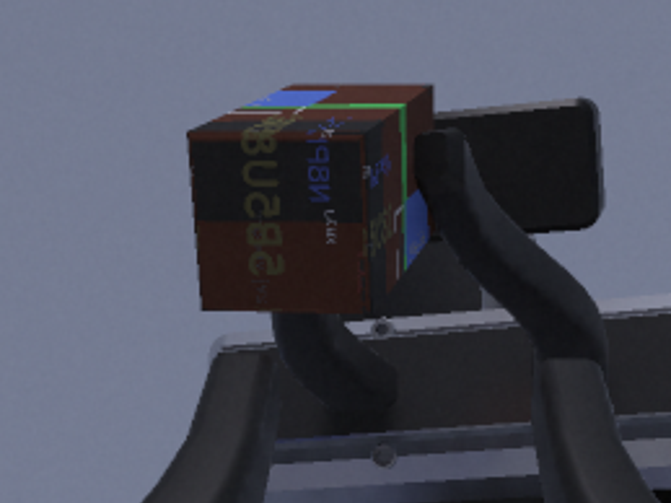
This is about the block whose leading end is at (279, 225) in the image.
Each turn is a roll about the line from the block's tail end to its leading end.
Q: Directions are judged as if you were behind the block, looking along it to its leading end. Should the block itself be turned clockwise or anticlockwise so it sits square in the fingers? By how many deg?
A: clockwise, 6 degrees
